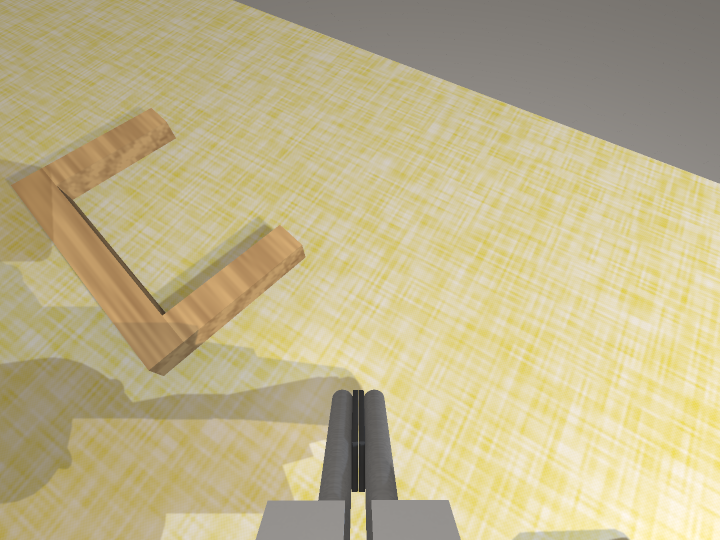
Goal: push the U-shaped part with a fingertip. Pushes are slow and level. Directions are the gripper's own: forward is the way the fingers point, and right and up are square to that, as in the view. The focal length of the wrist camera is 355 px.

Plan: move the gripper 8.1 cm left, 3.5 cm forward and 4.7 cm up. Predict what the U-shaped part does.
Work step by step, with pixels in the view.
The push goes from [358, 409] to [179, 271].
In the view, it goes mostly left.
The center of mass is at [134, 235].
The push's line passes through the center of mass.
Pushing left, through the center of mass, slides it with almost no turn.
Answer: It slides along with almost no turn.

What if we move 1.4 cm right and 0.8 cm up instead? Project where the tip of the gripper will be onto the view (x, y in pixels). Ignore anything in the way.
[395, 390]

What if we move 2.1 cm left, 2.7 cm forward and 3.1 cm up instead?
[311, 309]
